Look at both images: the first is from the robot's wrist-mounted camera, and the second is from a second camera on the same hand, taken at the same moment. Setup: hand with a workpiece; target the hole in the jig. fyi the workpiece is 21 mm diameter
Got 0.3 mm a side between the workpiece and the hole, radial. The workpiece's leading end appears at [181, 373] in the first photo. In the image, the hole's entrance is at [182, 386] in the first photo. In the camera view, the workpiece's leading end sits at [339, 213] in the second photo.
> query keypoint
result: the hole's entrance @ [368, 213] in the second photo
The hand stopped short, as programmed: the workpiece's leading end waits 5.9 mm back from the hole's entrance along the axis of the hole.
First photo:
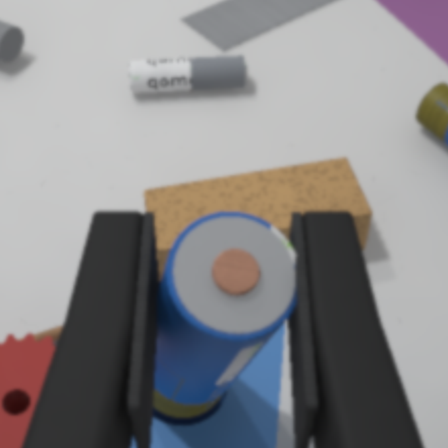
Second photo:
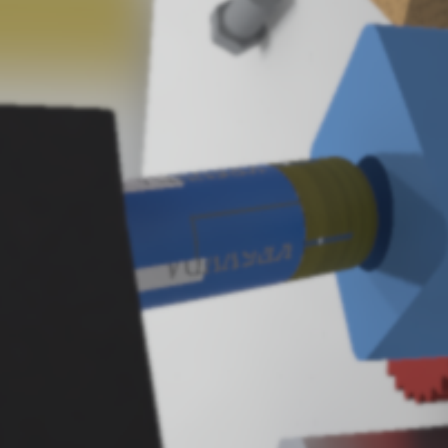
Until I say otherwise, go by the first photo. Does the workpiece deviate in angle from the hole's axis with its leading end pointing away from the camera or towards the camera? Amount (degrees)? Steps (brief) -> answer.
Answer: Leading end at [181, 373]
50 mm back along its center line: [214, 311]
If it were straight, that would be at [170, 235]
The difference has a component of 69.7 px towards the camera
At about 4.41 px/mm, that's 69.7 / 4.41 = 15.8 mm
Its tail end leans asin(15.8 / 50) = 18° that way, so its leading end points away from the camera
Final answer: Away, 18 degrees
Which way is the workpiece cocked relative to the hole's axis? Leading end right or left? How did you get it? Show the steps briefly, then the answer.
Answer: Leading end at [181, 373]
50 mm back along its center line: [214, 311]
If it were straight, that would be at [170, 235]
The difference has a component of 37.1 px right
At about 5.58 px/mm, that's 37.1 / 5.58 = 6.6 mm
Its tail end leans asin(6.6 / 50) = 8° that way, so its leading end points left
Final answer: Left
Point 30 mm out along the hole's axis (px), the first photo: [176, 315]
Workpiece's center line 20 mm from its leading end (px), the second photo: [253, 226]
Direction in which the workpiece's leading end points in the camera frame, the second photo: [0.92, -0.10, 0.38]
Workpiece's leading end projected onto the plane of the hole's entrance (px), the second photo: [368, 213]
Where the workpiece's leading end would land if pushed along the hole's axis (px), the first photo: [182, 386]
